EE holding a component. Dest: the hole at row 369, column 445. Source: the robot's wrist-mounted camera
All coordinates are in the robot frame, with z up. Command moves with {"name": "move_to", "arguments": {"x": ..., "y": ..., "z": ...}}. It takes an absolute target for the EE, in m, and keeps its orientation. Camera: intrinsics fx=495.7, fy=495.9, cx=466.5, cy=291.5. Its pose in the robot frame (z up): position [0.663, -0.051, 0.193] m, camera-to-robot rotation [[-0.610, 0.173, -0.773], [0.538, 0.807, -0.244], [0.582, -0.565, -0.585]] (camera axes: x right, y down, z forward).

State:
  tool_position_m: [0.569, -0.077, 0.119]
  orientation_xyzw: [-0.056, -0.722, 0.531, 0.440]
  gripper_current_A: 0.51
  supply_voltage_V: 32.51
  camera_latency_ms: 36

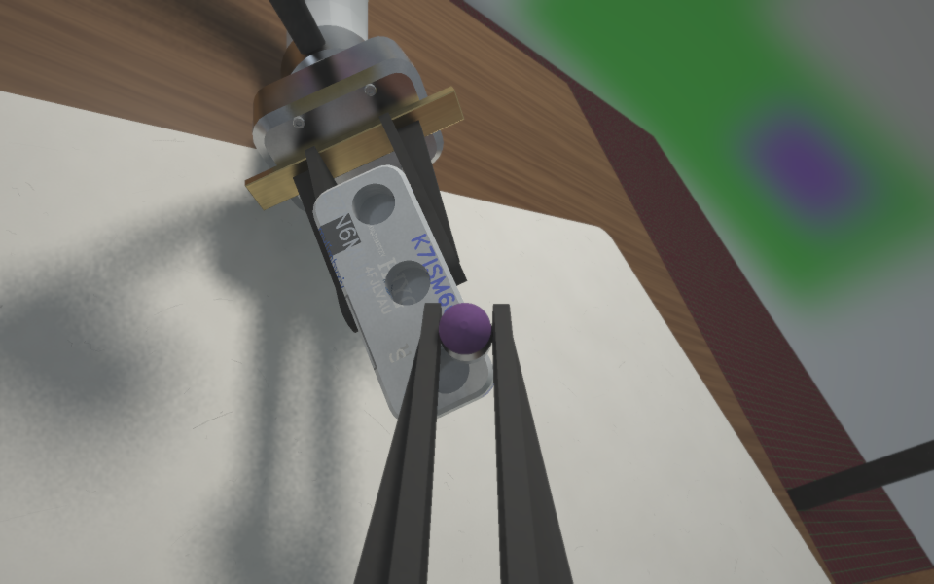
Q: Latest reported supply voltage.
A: 32.51 V

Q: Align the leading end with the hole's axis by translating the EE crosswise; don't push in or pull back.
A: {"name": "move_to", "arguments": {"x": 0.575, "y": -0.075, "z": 0.112}}
